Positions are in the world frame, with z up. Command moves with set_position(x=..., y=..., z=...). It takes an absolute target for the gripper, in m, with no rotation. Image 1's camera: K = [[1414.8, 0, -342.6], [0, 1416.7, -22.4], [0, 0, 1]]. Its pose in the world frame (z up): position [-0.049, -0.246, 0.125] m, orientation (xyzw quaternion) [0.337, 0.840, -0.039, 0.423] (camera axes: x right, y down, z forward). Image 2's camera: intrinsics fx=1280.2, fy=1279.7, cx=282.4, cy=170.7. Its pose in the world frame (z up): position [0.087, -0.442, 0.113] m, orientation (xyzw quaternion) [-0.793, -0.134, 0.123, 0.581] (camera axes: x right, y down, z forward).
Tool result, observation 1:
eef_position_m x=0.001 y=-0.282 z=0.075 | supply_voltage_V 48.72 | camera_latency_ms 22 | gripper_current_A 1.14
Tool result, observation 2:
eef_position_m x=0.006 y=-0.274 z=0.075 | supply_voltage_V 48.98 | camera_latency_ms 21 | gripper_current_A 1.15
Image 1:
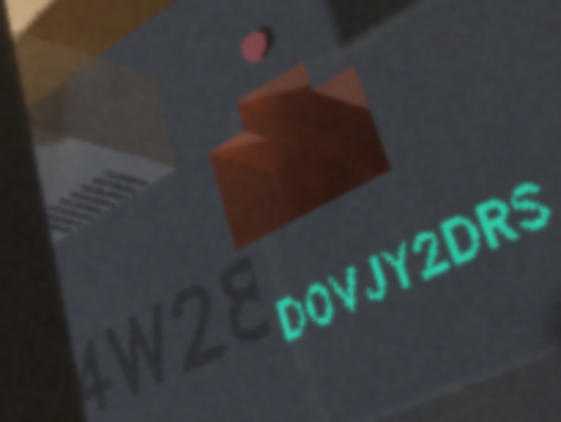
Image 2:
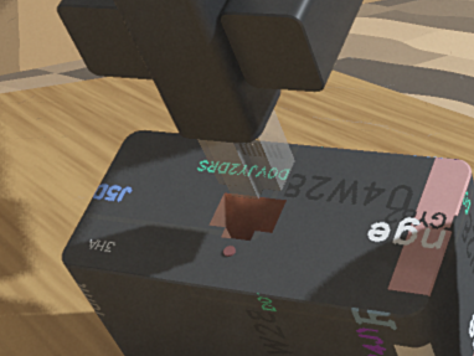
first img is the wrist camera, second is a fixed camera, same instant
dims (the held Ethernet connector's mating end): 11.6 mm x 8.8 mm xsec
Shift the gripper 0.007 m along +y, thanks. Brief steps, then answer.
Now at x=0.006 y=-0.274 z=0.075
Move by x=0.000 y=0.007 z=0.000
x: 0.006 + 0.000 = 0.006
y: -0.274 + 0.007 = -0.267
z: 0.075 + 0.000 = 0.075
=> set_position(x=0.006, y=-0.267, z=0.075)
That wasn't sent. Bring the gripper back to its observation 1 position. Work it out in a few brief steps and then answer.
Now at x=0.006 y=-0.274 z=0.075
Move by x=-0.005 y=-0.008 z=0.000
x: 0.006 - 0.005 = 0.001
y: -0.274 - 0.008 = -0.282
z: 0.075 + 0.000 = 0.075
=> set_position(x=0.001, y=-0.282, z=0.075)
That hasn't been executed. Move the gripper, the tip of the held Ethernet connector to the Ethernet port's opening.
set_position(x=0.001, y=-0.268, z=0.066)
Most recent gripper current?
1.15 A
